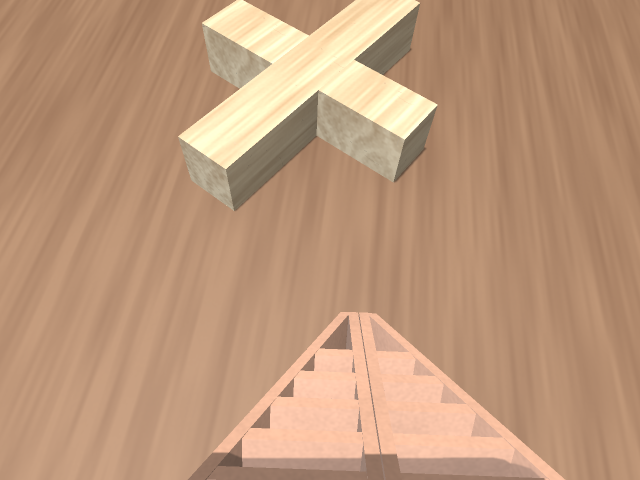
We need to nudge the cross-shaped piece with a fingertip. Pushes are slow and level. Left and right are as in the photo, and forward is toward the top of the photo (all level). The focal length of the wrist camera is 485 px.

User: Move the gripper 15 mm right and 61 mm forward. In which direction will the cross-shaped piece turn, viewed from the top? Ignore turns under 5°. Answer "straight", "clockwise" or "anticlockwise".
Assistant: anticlockwise

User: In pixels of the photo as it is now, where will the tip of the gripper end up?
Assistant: (402, 120)

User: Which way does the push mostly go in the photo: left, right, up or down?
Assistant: up

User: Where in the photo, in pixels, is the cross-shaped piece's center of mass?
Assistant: (312, 86)

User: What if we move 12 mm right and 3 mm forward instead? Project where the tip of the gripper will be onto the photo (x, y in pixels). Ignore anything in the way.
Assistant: (413, 319)

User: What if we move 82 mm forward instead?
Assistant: (347, 68)

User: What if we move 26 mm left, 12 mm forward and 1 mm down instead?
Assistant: (239, 280)

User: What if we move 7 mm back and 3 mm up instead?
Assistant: (359, 360)
